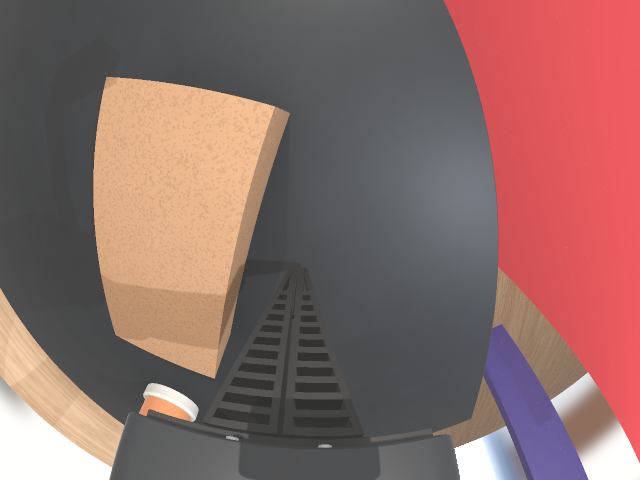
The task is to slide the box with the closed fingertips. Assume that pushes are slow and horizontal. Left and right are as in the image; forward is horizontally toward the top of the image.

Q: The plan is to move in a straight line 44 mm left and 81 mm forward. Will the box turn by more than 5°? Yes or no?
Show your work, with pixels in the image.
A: The push goes from [298, 270] to [221, 153].
In the image, it goes mostly up.
The center of mass is at [172, 244]. Projected to the push's height, it's at [185, 232].
The push's line passes right of the center of mass.
Pushing up, right of the center of mass, turns it counterclockwise.
Answer: Yes
